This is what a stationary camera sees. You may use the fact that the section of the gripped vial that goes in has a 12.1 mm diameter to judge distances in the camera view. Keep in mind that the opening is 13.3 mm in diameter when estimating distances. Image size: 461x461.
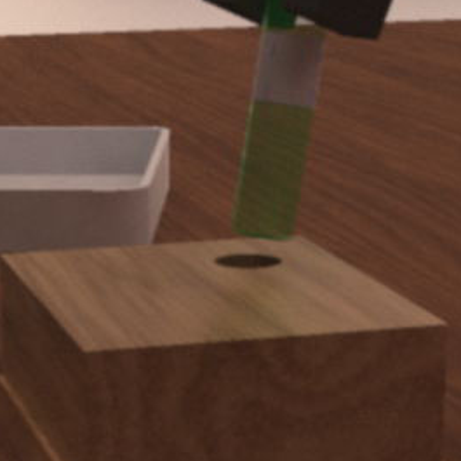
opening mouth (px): (247, 261)
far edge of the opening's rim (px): (248, 253)
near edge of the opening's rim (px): (247, 268)
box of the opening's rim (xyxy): [214, 253, 281, 268]
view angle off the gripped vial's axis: 87°
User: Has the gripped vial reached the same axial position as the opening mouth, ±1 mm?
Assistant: no
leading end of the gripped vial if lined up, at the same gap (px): (248, 236)
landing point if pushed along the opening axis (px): (261, 261)
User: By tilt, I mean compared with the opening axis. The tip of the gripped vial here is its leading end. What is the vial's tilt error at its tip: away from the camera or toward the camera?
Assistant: The tip is off by 8° toward the camera.
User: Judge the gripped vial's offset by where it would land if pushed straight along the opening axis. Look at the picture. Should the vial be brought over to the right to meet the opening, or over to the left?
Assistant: left
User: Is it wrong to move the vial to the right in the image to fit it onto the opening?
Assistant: Yes
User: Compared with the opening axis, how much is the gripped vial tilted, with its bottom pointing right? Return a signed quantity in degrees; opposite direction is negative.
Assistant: -8
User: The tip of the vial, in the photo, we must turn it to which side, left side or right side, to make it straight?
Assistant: right
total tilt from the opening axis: 12°
